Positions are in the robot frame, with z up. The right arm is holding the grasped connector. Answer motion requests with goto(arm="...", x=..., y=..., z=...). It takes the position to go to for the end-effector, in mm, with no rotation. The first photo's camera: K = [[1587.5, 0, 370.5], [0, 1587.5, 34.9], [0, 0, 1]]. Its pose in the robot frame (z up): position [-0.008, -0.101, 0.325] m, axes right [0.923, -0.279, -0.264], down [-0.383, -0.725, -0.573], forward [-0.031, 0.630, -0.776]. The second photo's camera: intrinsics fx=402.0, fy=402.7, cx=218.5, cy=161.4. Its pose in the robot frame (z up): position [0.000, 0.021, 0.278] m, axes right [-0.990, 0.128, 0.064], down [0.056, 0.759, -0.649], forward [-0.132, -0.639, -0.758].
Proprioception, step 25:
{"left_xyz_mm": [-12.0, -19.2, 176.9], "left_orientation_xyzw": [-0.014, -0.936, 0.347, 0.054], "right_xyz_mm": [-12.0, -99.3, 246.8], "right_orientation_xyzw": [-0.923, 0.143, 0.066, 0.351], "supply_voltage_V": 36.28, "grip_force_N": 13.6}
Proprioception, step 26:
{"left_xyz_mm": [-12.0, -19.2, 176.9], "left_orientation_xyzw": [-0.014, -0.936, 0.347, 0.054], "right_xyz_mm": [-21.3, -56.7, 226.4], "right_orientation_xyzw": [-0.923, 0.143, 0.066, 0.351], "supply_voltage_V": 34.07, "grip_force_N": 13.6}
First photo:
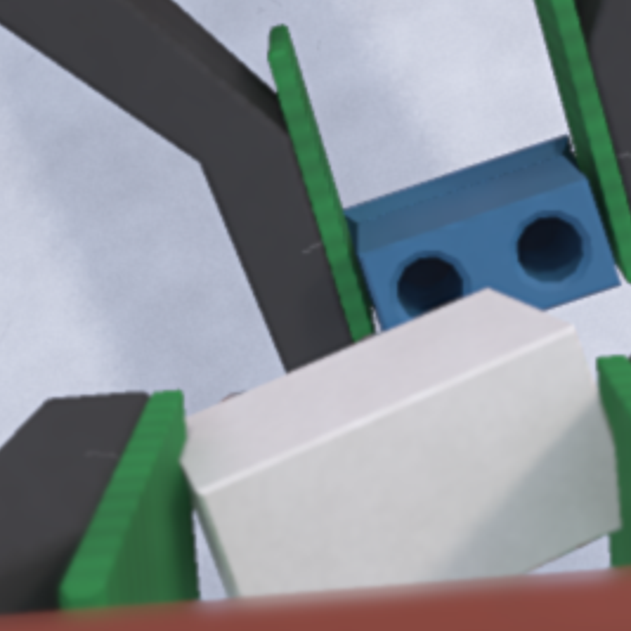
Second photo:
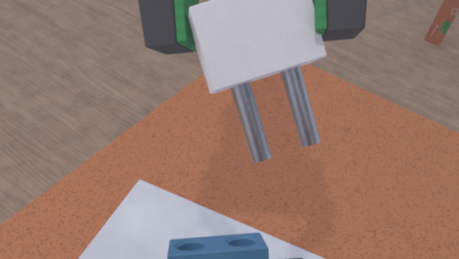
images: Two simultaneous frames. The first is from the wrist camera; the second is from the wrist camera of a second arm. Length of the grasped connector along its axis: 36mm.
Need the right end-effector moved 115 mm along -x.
goto(arm="right", x=-136.3, y=-56.7, z=226.4)
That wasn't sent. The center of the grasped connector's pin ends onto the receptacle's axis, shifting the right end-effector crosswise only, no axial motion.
goto(arm="right", x=-3.7, y=-57.1, z=225.5)
